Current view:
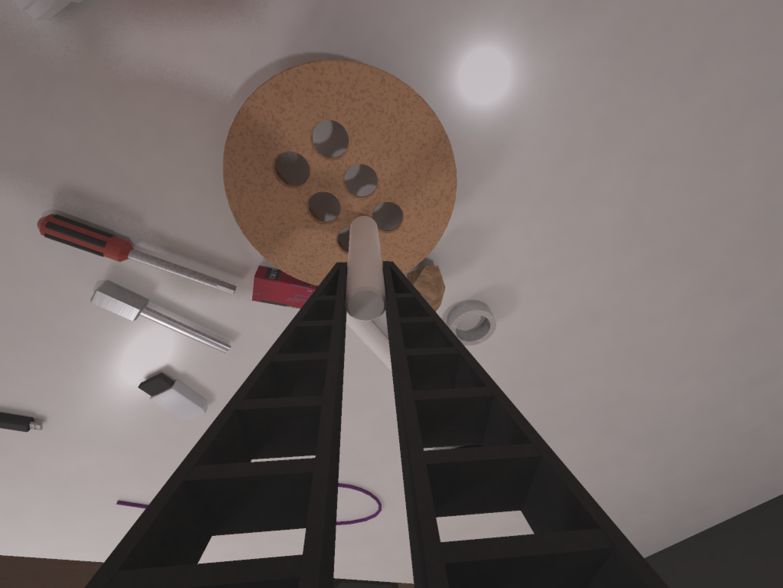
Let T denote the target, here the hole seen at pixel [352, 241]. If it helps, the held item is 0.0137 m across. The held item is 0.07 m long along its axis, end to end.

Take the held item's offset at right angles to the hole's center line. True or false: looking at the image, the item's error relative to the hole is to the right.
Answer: True
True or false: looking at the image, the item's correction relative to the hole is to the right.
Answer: False
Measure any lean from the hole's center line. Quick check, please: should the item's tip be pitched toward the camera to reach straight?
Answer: Yes
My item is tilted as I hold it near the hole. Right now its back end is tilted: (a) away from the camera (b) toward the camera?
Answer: b
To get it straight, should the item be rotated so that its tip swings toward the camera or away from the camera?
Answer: Toward the camera
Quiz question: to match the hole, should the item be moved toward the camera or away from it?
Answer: Away from it
